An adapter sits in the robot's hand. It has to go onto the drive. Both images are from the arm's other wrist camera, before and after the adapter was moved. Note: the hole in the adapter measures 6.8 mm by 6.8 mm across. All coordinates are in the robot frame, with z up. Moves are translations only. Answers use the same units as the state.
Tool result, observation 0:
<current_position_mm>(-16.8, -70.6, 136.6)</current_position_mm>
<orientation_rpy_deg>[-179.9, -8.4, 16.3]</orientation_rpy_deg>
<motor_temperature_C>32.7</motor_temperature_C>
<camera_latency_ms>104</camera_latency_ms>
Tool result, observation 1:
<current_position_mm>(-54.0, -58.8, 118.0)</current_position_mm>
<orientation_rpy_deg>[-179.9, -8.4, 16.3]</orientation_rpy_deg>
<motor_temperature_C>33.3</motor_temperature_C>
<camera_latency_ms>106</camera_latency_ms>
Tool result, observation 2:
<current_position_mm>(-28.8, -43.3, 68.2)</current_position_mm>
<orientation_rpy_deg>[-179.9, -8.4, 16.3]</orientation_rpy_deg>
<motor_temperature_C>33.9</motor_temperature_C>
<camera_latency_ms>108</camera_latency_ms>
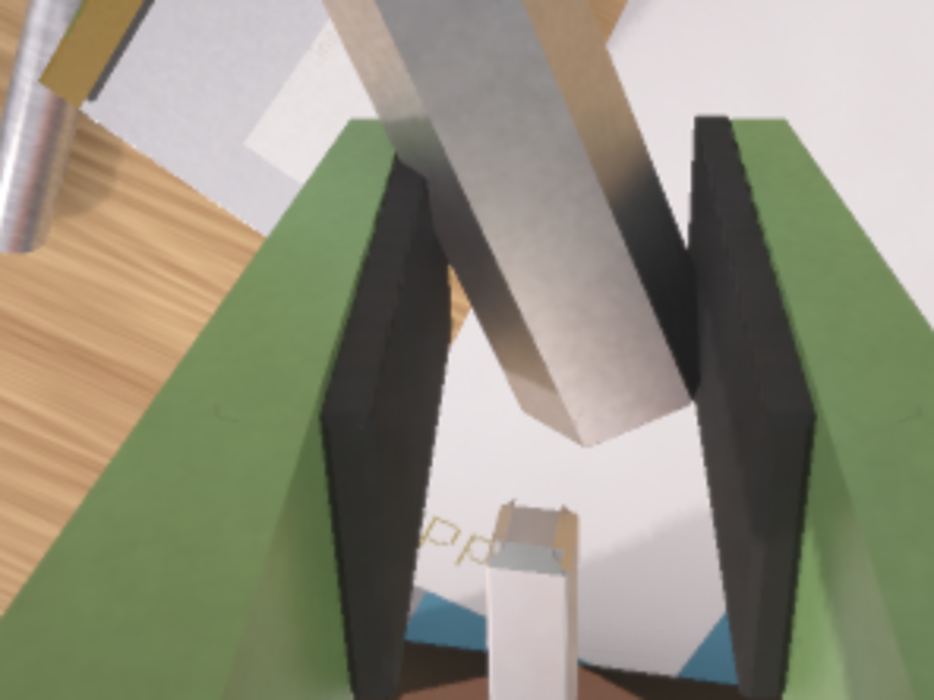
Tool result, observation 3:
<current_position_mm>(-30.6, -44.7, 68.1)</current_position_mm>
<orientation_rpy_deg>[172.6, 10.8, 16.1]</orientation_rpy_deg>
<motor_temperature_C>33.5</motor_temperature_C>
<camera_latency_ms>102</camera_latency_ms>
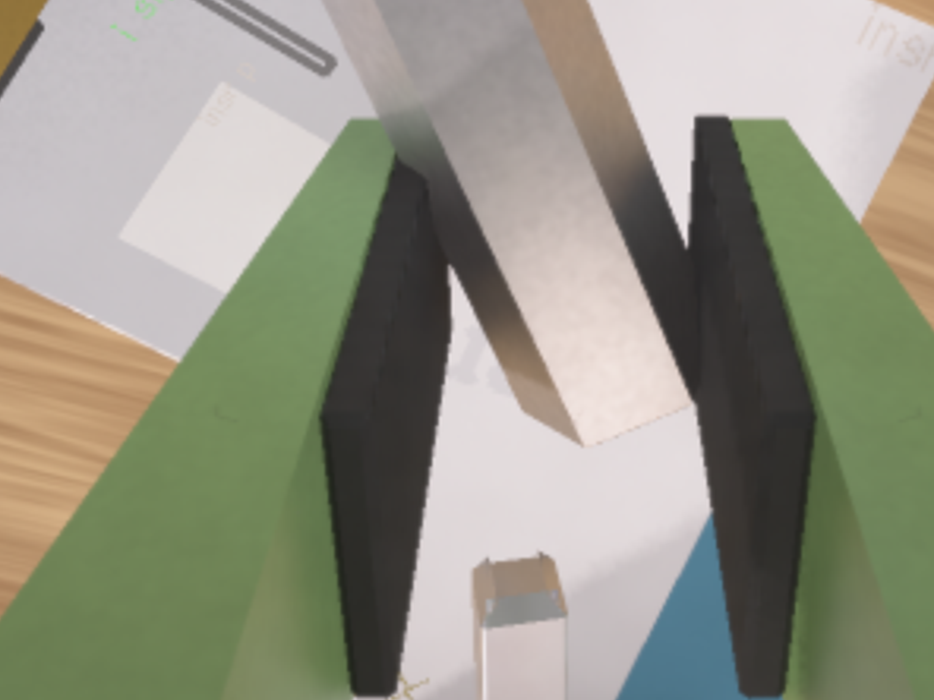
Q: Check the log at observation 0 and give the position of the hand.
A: (-16.8, -70.6, 136.6)
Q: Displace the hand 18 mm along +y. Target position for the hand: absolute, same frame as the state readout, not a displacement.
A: (-30.6, -26.7, 68.1)
